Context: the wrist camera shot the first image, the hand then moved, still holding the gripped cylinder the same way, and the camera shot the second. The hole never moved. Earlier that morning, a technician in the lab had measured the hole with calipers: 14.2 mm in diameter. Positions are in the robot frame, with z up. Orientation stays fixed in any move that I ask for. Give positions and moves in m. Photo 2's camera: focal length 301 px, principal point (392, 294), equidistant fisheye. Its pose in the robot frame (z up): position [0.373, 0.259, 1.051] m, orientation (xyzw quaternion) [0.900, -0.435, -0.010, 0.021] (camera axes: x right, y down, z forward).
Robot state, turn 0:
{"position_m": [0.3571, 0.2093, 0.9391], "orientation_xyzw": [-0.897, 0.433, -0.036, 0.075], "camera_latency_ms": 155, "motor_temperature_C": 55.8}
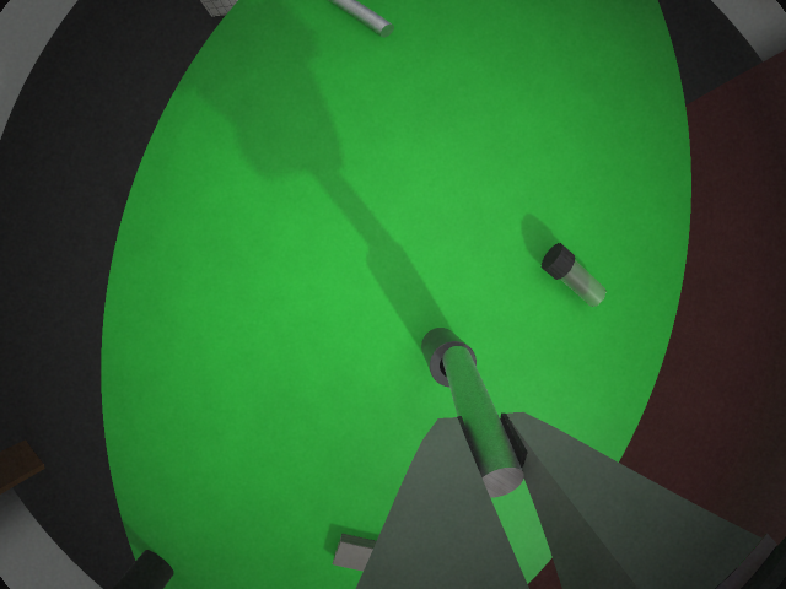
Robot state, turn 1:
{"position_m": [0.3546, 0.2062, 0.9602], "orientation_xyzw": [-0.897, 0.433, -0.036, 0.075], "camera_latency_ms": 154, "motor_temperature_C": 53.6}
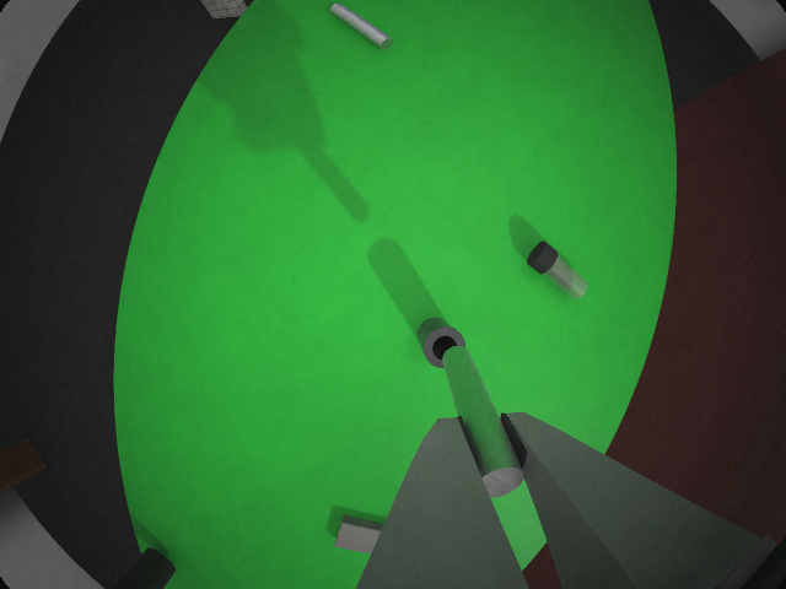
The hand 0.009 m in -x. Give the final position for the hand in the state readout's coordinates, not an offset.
[0.3456, 0.2062, 0.9602]
